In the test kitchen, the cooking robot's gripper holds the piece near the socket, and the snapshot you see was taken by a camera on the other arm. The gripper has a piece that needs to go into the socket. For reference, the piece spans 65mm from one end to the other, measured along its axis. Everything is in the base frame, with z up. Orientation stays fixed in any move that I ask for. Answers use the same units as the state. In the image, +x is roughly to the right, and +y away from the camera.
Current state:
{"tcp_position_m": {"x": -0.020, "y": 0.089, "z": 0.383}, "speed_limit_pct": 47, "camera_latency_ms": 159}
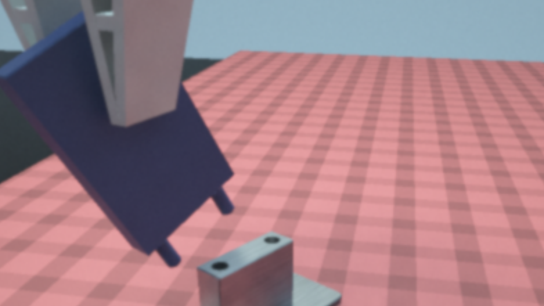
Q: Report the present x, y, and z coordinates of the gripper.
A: {"x": -0.020, "y": 0.089, "z": 0.383}
